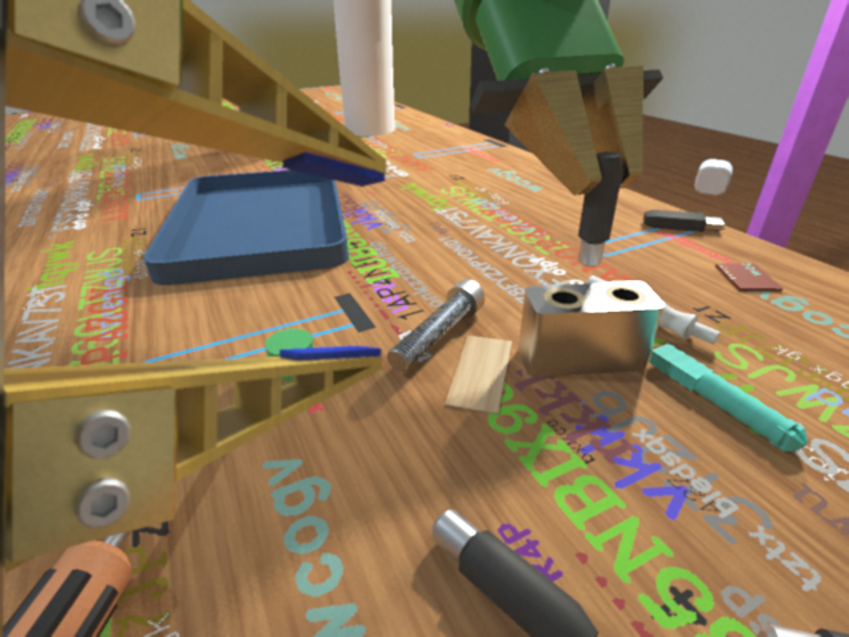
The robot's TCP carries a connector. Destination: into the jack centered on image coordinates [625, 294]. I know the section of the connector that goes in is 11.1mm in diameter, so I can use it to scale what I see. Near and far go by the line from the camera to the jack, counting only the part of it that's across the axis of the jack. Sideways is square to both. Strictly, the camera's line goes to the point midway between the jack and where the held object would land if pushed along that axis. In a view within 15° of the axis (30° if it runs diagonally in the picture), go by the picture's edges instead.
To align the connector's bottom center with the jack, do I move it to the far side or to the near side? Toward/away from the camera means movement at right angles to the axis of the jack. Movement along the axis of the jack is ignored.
Near side

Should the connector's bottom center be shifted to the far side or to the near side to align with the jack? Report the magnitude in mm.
19.2 mm to the near side

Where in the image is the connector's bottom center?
(589, 263)

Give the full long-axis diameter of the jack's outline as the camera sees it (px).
28

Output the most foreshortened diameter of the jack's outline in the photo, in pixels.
12

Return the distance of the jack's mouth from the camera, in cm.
23.5 cm

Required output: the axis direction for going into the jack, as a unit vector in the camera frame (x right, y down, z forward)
[0.01, 0.84, 0.54]

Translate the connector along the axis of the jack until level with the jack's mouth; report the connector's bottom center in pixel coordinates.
(588, 269)
